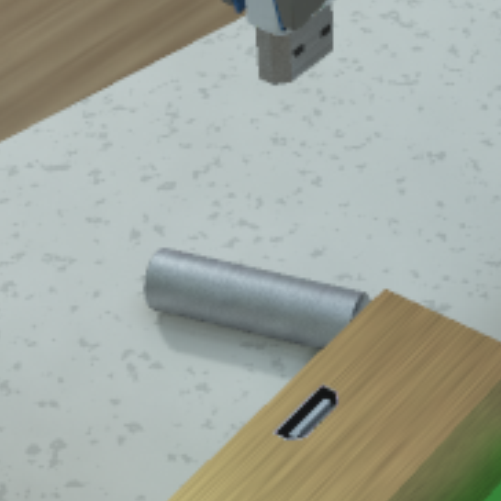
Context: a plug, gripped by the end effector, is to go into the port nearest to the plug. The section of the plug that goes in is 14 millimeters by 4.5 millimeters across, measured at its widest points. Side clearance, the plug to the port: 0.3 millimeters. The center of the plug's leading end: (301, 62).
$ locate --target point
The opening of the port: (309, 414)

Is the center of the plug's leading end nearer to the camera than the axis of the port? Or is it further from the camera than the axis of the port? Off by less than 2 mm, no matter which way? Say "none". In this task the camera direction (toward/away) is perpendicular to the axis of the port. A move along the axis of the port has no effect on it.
nearer
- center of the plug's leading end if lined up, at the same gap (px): (280, 52)
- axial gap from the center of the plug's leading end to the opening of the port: 77.1 mm
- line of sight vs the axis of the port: 44°
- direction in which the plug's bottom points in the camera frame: [0.05, 0.61, 0.79]
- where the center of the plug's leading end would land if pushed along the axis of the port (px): (326, 424)
